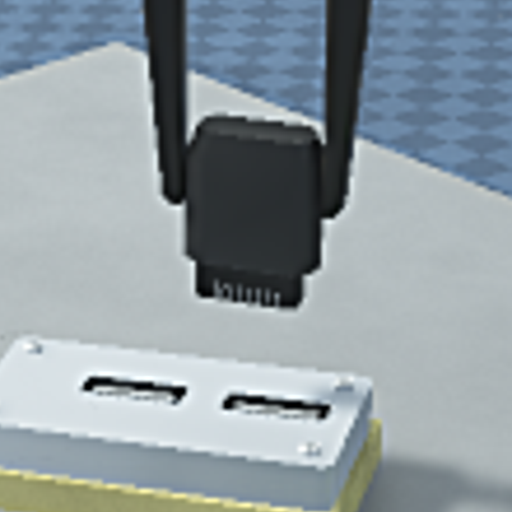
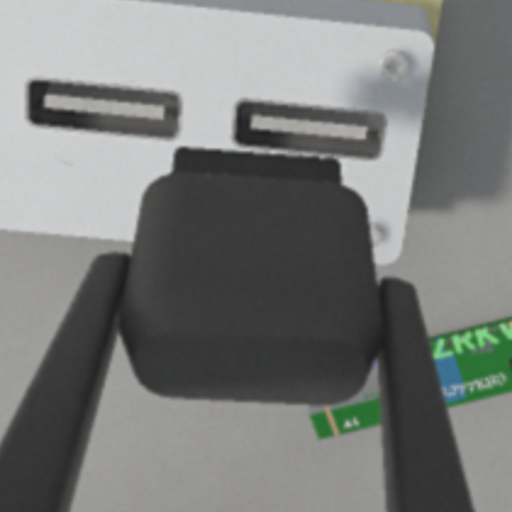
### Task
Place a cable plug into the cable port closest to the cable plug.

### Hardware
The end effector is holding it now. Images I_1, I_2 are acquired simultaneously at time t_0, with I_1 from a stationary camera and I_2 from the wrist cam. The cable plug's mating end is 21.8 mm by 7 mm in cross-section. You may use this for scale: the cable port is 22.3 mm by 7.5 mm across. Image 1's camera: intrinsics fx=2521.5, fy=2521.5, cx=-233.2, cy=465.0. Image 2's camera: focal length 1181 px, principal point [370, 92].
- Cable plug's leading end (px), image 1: [249, 296]
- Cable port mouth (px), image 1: [276, 406]
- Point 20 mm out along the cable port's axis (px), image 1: [277, 321]
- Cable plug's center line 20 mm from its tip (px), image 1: [253, 210]
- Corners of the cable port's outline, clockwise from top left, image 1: [228, 392], [333, 405], [324, 421], [219, 408]
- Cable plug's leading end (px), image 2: [256, 174]
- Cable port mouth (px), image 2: [309, 129]
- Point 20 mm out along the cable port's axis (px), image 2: [306, 195]
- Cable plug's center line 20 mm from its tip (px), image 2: [254, 264]
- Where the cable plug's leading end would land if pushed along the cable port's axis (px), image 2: [265, 100]
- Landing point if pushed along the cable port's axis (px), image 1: [248, 393]
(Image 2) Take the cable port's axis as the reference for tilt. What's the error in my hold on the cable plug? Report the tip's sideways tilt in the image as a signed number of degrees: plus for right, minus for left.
-2.7°
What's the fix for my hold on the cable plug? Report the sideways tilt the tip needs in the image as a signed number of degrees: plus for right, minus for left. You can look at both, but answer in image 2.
2.7°
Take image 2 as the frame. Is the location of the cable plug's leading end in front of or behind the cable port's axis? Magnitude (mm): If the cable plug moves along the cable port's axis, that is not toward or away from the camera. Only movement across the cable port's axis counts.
4 mm in front
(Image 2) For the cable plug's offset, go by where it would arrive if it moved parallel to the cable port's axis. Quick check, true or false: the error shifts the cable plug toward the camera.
True
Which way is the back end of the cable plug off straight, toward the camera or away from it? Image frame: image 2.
Away from the camera, by 2.9°.
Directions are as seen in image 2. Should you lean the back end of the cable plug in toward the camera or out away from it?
toward
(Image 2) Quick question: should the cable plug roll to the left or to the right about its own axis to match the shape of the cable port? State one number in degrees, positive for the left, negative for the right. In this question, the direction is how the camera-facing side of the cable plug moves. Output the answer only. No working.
0.0
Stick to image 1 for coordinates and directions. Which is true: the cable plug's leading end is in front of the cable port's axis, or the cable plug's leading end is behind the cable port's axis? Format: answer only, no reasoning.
Behind
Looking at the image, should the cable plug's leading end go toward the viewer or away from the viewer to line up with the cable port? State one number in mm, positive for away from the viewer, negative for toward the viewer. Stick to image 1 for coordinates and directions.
-6
